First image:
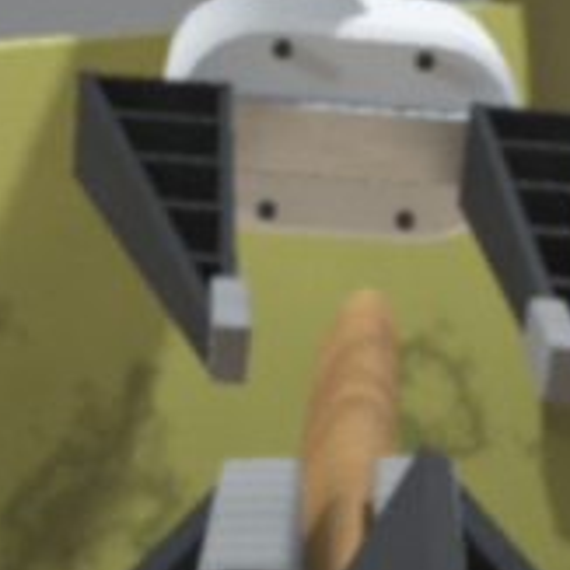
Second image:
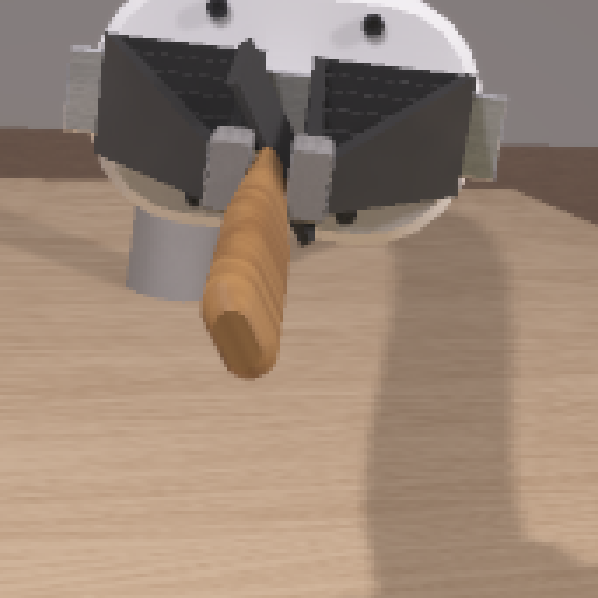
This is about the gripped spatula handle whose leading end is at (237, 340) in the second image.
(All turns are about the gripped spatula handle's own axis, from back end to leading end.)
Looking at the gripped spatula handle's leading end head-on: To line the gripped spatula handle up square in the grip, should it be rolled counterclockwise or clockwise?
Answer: clockwise
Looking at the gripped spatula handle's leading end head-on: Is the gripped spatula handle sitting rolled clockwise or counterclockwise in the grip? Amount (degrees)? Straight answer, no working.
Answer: 32° counterclockwise
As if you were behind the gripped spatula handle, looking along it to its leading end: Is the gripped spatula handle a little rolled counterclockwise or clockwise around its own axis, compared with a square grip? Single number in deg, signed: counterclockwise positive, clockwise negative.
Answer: -32
